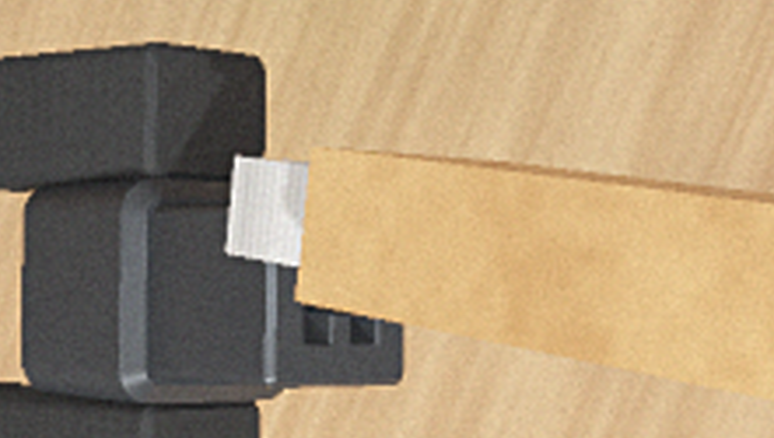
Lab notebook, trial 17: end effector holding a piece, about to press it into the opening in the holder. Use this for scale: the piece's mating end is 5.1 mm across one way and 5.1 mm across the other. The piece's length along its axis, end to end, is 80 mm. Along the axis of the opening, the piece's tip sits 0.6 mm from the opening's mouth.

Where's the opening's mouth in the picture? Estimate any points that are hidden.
[342, 295]

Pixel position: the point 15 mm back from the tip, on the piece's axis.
[475, 240]

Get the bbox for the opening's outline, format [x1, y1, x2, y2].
[304, 246, 378, 343]

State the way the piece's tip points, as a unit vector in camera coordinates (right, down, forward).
[-0.66, -0.17, 0.73]

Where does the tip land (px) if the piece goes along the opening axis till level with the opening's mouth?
[256, 206]

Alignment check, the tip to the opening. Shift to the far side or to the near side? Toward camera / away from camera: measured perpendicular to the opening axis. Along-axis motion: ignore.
Far side

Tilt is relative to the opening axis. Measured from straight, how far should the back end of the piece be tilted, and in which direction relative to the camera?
4.0°, toward the camera

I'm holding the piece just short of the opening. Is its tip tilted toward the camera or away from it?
Toward the camera.

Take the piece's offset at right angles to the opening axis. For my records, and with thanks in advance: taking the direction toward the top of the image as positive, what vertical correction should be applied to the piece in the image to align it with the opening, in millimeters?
-5 mm
